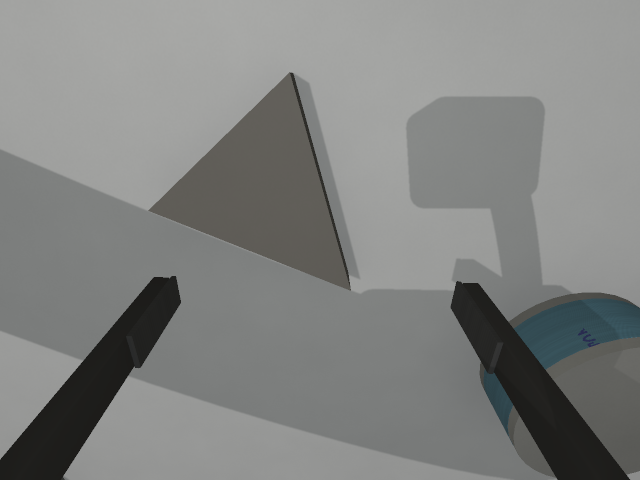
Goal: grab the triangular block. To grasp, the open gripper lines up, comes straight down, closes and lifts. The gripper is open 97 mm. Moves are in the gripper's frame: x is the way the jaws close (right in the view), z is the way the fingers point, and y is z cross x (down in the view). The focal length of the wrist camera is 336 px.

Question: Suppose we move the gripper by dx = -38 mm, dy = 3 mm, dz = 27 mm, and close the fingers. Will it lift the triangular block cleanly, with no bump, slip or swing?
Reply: No

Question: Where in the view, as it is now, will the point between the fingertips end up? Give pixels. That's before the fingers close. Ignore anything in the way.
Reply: (228, 261)
